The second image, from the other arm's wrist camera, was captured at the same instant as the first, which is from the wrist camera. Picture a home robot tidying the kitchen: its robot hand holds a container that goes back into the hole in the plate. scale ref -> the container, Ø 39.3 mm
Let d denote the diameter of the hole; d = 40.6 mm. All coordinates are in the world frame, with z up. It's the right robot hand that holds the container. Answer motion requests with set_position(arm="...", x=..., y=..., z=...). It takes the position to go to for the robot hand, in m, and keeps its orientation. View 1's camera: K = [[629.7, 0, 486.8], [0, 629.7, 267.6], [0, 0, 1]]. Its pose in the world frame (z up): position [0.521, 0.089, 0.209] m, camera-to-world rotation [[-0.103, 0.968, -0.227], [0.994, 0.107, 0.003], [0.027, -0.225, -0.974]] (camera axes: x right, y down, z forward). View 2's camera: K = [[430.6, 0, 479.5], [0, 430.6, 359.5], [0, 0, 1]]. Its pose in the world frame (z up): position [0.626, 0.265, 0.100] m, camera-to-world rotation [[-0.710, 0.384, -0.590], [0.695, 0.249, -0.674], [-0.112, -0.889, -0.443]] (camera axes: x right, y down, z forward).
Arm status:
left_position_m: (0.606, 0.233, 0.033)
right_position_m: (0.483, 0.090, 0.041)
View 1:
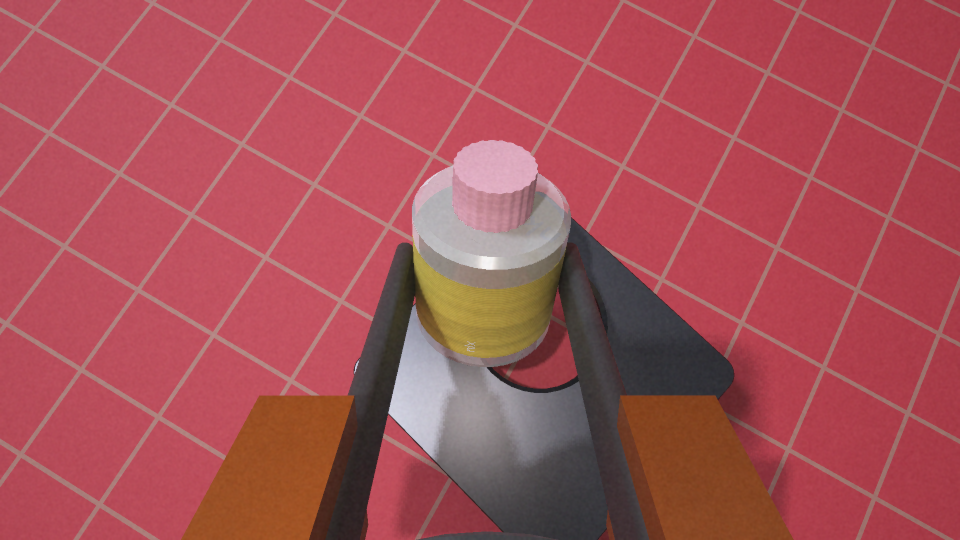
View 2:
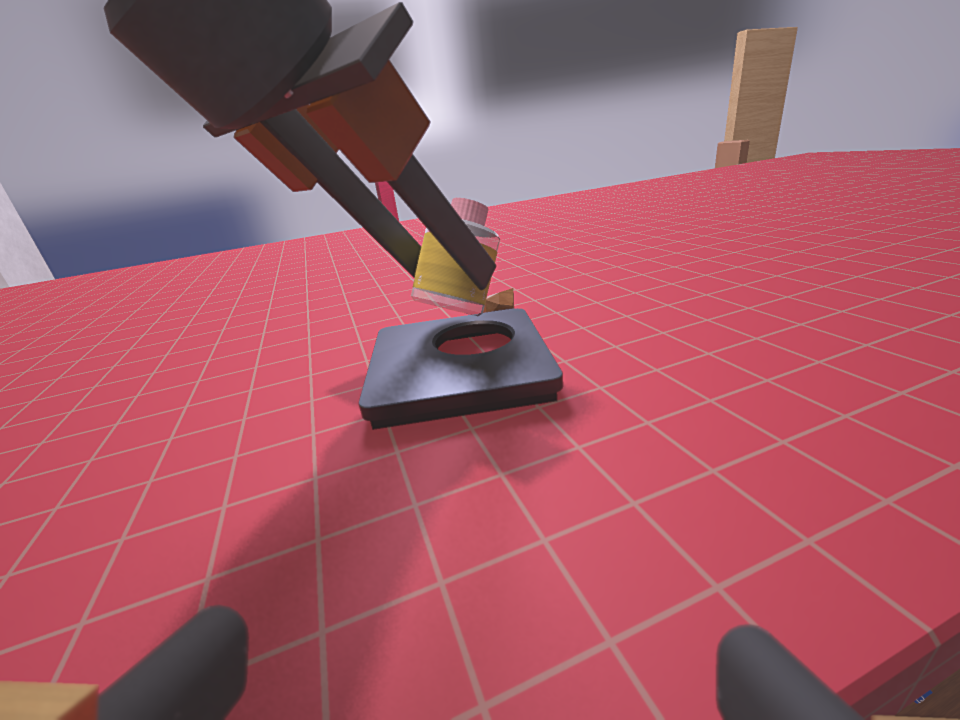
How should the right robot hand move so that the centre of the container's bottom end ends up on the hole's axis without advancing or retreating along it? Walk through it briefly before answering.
Now at (0.483, 0.090, 0.041)
Move by (-0.001, 0.018, 0.000)
x: 0.483 - 0.001 = 0.482
y: 0.090 + 0.018 = 0.108
z: 0.041 + 0.000 = 0.041
Final answer: set_position(arm="right", x=0.482, y=0.108, z=0.041)
